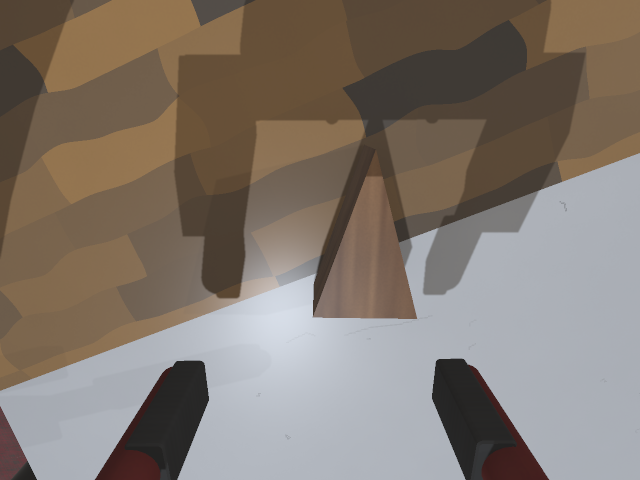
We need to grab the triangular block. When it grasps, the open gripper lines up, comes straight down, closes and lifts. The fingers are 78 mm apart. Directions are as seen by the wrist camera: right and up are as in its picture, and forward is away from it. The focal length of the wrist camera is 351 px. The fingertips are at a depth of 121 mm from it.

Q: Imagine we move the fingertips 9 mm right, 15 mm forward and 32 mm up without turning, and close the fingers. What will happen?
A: It's held firmly, and lifts cleanly.

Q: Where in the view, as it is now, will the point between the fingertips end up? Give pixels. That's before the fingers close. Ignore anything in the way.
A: [343, 282]

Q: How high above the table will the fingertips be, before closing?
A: 14 mm
